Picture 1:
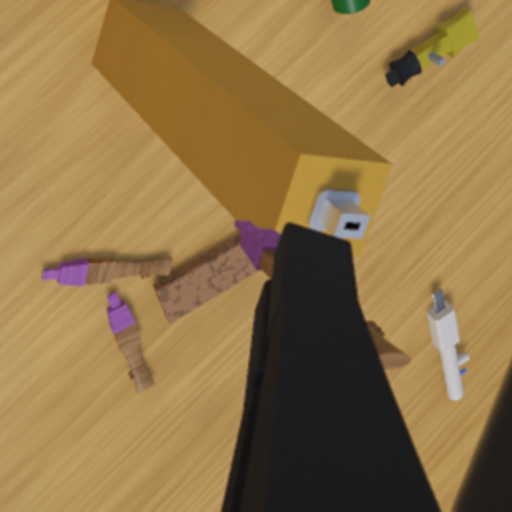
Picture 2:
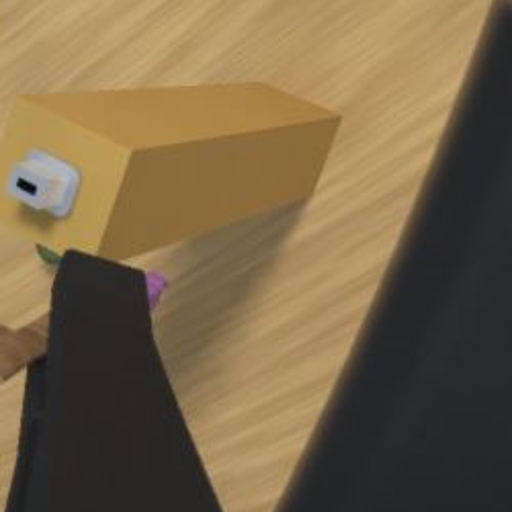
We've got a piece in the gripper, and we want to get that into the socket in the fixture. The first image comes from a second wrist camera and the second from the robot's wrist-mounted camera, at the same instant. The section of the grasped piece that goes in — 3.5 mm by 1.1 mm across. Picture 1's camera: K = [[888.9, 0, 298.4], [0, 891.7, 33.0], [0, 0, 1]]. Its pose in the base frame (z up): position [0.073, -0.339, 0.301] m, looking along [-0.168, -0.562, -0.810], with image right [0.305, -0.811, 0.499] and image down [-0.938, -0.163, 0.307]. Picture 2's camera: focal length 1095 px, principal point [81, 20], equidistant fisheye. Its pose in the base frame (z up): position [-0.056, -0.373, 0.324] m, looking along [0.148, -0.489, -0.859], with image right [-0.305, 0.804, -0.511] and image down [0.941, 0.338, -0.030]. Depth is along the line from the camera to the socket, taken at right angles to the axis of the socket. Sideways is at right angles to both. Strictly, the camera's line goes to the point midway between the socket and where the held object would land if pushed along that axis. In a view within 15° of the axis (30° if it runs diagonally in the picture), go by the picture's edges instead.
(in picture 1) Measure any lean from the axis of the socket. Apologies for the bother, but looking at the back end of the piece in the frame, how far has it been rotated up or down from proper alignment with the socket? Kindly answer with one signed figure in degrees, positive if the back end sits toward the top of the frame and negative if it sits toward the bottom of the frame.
+3°
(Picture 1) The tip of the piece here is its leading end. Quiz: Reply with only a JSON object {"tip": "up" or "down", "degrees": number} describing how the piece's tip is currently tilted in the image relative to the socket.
{"tip": "down", "degrees": 3}
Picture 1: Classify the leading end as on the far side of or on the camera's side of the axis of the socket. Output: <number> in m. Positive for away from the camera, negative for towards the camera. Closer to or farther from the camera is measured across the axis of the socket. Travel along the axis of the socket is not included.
-0.028
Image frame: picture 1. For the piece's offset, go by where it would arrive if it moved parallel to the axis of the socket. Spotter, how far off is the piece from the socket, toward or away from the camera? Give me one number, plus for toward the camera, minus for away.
+28 mm
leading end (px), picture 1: [241, 223]
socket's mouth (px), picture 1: [352, 226]
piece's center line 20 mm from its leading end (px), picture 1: [293, 271]
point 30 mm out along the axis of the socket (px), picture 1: [437, 301]
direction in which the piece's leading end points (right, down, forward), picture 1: [-0.51, -0.25, 0.82]
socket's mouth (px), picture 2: [26, 186]
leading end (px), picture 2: [160, 278]
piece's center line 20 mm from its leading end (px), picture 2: [97, 309]
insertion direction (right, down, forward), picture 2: [0.51, 0.03, 0.86]
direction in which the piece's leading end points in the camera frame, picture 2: [0.52, -0.03, 0.85]
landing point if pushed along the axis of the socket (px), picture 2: [173, 273]
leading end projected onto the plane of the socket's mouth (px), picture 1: [231, 211]
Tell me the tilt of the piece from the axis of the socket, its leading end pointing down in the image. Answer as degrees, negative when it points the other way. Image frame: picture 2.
-3
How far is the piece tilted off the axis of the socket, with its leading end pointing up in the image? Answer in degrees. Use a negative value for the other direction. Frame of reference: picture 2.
+3
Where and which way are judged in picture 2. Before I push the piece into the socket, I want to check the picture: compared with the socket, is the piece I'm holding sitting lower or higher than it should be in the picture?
lower
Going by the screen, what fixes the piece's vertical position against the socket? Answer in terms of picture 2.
Bring it higher
